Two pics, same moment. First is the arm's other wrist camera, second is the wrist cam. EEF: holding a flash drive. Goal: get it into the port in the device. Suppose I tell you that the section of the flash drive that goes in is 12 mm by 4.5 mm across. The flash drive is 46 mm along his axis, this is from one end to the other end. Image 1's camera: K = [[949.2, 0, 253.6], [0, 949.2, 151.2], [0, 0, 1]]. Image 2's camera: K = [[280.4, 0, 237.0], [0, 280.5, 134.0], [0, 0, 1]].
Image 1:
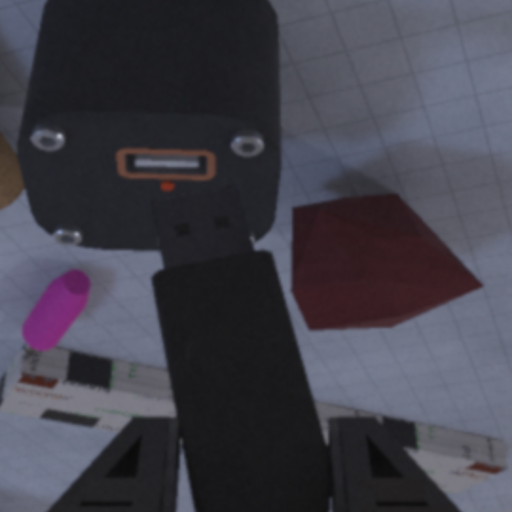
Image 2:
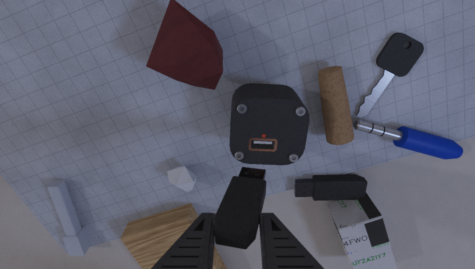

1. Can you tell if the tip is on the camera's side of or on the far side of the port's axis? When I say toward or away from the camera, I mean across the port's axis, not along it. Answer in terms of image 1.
camera's side
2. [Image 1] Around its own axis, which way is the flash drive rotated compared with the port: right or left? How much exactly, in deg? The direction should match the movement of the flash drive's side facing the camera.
left, 2.7 degrees
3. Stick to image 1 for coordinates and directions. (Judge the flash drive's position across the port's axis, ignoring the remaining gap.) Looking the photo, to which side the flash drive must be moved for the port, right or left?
Left
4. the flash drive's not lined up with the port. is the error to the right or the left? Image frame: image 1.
to the right
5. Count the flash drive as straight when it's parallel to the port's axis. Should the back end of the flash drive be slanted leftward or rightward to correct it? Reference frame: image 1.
It should be slanted leftward.
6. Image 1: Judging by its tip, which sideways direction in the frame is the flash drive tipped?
Left
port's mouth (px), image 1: (166,164)
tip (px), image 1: (194,200)
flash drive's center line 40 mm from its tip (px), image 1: (261,487)
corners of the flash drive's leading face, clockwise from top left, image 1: (150,199), (237,183), (237,201), (153,218)
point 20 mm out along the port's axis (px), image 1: (158,278)
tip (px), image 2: (253,171)
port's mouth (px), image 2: (262,144)
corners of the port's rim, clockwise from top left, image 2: (251,139), (275,140), (274,149), (250,148)
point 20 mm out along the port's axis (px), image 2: (266,164)
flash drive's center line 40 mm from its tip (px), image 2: (235,227)
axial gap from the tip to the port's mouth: 0.0127 m
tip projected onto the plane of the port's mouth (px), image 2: (252,159)
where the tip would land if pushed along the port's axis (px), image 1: (198,128)
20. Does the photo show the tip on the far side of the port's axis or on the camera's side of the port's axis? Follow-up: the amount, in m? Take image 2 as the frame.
far side, 0.0077 m
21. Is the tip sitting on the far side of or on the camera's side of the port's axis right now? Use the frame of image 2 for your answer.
far side
